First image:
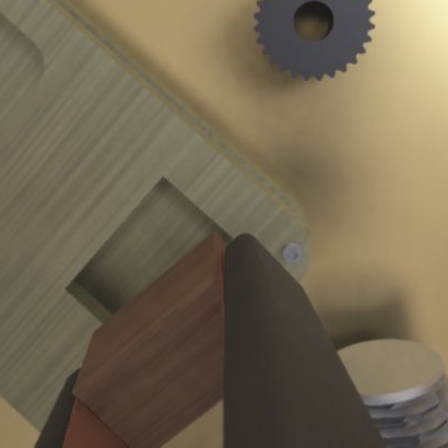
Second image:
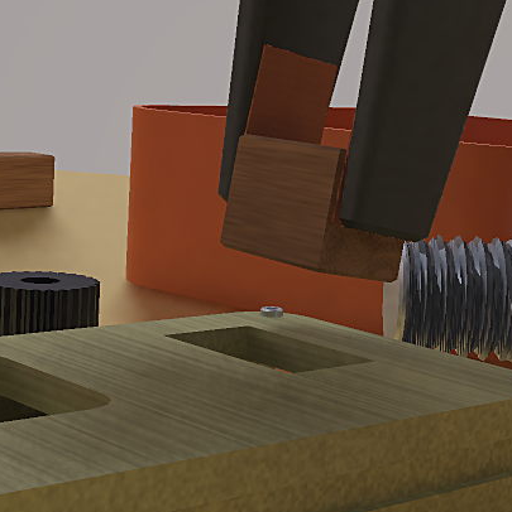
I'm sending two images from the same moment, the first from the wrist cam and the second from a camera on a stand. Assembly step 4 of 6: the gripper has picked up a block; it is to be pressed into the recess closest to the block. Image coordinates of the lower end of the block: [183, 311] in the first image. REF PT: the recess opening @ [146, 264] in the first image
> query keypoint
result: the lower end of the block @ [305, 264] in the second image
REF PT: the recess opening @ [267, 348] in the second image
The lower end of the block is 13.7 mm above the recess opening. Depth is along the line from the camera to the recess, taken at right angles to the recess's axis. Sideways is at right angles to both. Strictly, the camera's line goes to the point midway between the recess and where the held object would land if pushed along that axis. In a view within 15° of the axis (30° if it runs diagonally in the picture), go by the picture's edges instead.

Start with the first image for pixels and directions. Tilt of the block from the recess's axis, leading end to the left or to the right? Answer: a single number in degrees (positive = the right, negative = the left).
-9

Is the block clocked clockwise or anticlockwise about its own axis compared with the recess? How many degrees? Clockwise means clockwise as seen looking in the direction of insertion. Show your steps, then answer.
Across its leading end, its midline runs from [155, 283] to [210, 339]
Matched to the recess, that would run from [152, 286] to [214, 335]
So it's rolled about 7° clockwise
=> Clockwise, 7°

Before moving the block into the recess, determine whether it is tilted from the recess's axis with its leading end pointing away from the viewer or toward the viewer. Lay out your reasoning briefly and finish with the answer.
Leading end at [183, 311]
20 mm back along its center line: [176, 371]
If it were straight, that would be at [163, 357]
The difference has a component of 5.8 px away from the viewer
At about 5.63 px/mm, that's 5.8 / 5.63 = 1.0 mm
Its back end leans asin(1.0 / 20) = 3° that way, so its leading end points toward the viewer
=> Toward
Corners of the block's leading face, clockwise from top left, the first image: [99, 329], [213, 234], [269, 292], [154, 384]
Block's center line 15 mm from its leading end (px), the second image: [320, 182]
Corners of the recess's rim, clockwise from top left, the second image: [162, 335], [248, 325], [376, 361], [288, 373]
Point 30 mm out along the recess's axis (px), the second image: [276, 176]
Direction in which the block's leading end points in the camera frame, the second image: [-0.18, 0.98, 0.02]
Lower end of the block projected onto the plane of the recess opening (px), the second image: [301, 338]
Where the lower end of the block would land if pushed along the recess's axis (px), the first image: [193, 287]

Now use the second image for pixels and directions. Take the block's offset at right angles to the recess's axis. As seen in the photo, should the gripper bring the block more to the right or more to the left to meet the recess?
It should bring it more to the left.

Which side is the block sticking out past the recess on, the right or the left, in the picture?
right
